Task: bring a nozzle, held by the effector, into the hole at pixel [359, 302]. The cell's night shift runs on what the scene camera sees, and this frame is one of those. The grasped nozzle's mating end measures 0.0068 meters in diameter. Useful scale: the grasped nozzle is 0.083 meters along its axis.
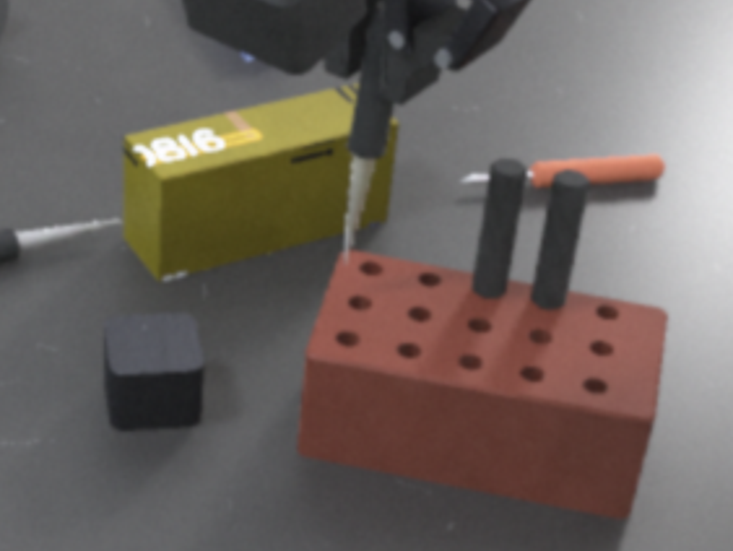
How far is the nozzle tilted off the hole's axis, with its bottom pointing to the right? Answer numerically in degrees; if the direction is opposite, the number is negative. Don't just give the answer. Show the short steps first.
Bottom at (344, 262)
50 mm back along its center line: (372, 114)
If it were straight, that would be at (360, 118)
The difference has a component of 12.1 px to the right
At about 3.52 px/mm, that's 12.1 / 3.52 = 3.4 mm
Its back end leans asin(3.4 / 50) = 4° that way, so its bottom points to the left
Answer: -4

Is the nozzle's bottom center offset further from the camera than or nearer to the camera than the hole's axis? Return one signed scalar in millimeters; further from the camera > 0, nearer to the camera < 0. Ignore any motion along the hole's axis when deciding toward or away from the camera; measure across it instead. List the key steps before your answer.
Bottom at (344, 262), hole at (359, 302)
Gap along the axis ≈ 11.8 mm
Pushed straight in, it lands at (341, 294)
Its miss has a component of 6.5 px further from the camera
Scale that way ≈ 1.96 px/mm
Offset = 6.5 / 1.96 = 3.3 mm
Answer: +3.3

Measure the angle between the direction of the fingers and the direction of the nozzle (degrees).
8°

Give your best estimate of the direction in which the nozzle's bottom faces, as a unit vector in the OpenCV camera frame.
[-0.15, 0.77, 0.62]

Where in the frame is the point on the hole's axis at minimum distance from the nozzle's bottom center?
(363, 271)

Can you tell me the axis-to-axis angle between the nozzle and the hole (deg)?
5°
